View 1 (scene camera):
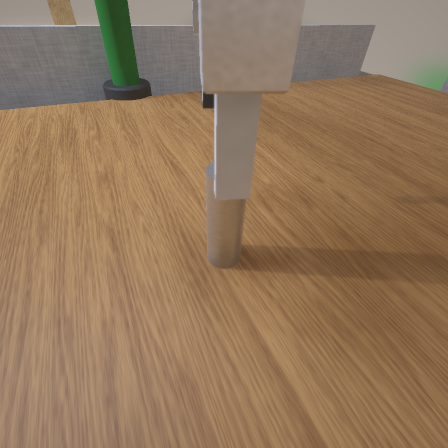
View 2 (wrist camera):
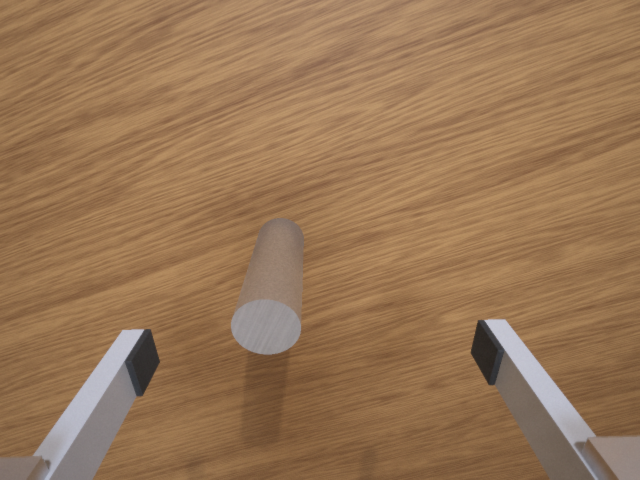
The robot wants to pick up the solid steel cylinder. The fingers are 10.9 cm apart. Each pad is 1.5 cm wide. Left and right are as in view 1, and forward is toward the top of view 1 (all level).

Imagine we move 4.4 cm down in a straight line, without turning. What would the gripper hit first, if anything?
Nothing
